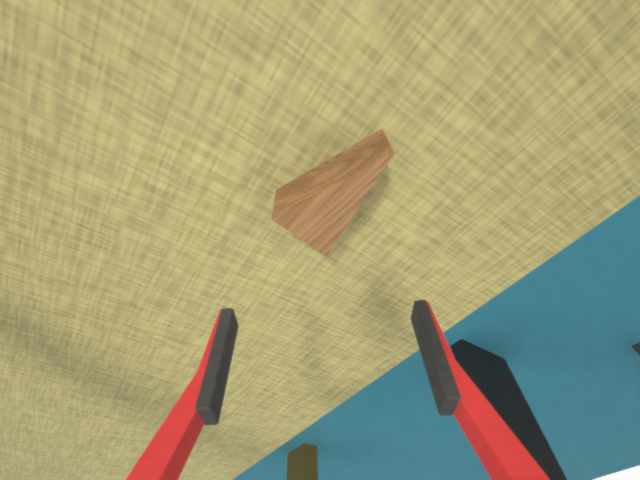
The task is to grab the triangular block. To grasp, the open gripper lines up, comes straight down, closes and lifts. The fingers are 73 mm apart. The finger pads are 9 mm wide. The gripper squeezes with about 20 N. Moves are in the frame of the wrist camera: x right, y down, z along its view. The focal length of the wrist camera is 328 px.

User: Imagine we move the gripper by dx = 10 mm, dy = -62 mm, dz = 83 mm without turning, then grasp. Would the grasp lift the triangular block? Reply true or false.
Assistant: false
